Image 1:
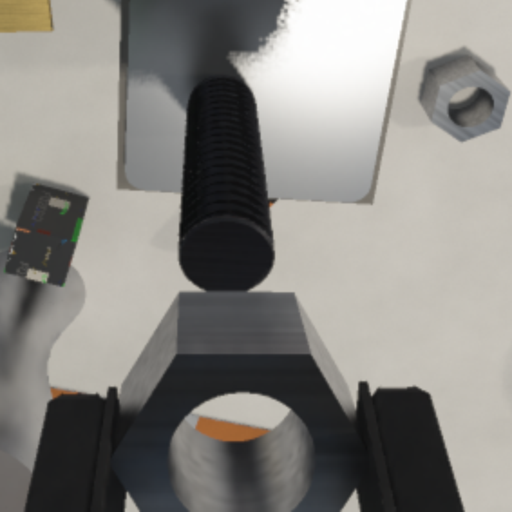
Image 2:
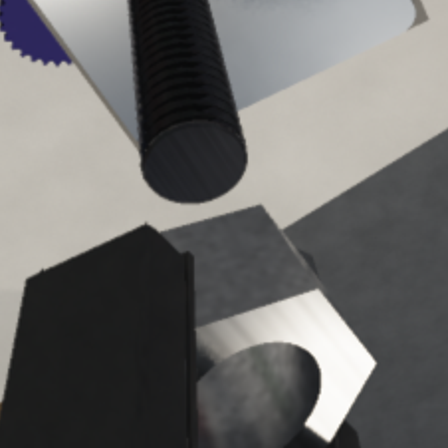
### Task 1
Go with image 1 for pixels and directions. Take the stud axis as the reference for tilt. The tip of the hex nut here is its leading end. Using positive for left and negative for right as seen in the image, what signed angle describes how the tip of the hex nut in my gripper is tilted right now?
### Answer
2°

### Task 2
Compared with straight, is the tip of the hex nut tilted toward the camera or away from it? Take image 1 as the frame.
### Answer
The tip is tilted 15° away from the camera.

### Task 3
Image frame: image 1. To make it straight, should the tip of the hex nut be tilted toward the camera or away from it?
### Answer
The tip should be tilted 15° toward the camera.

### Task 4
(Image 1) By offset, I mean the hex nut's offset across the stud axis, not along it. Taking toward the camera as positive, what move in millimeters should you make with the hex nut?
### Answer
2.3 mm

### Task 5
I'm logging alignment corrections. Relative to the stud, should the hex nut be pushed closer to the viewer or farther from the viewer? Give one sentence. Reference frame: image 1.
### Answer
It should be pushed closer to the viewer.
